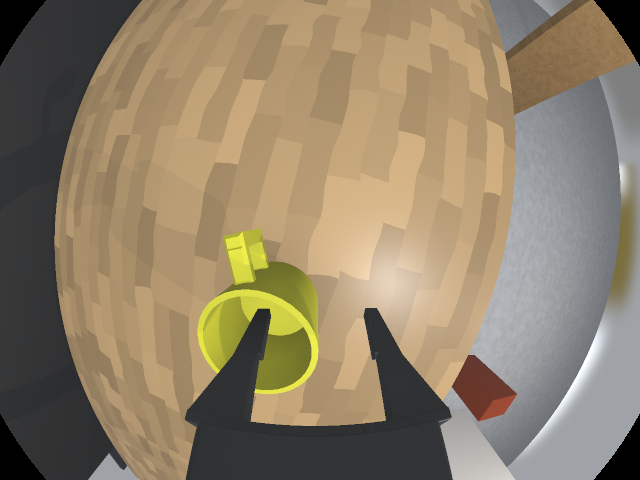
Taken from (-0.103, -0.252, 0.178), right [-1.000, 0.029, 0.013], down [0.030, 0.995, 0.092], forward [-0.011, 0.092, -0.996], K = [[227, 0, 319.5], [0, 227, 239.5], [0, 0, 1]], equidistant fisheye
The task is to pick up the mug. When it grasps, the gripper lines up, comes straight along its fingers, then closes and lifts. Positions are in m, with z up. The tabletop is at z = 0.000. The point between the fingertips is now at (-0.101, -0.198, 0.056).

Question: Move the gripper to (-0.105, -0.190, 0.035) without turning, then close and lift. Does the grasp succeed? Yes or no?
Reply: Yes
